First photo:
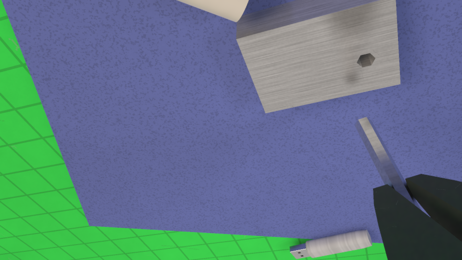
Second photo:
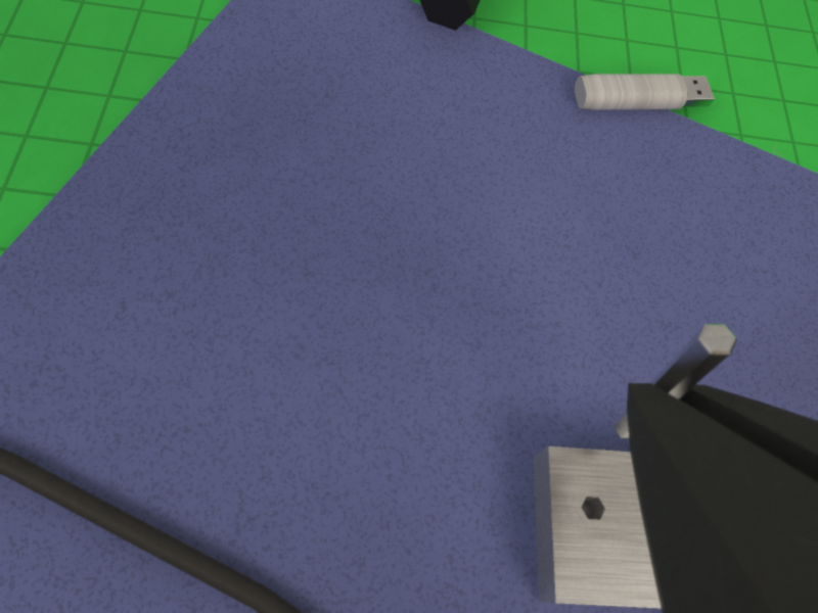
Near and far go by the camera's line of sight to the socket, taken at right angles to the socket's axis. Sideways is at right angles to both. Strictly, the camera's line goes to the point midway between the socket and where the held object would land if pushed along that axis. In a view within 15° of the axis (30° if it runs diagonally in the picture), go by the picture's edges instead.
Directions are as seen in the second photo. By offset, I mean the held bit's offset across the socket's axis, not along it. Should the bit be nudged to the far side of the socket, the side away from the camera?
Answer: No
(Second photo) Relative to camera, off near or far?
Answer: Far
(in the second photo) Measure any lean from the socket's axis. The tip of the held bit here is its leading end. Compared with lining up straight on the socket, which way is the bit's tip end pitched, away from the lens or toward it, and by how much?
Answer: Away from the lens, 9°
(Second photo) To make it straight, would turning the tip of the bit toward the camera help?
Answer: Yes
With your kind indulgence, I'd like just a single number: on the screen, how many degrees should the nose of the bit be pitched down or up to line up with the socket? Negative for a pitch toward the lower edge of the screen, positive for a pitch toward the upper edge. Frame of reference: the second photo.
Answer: +4°
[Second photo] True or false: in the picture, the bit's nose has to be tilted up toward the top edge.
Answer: True
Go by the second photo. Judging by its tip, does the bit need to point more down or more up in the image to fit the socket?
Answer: up
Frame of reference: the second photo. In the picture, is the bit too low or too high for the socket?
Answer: It's too high in the picture.
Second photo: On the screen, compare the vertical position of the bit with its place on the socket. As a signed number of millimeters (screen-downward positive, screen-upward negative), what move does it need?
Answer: +15 mm
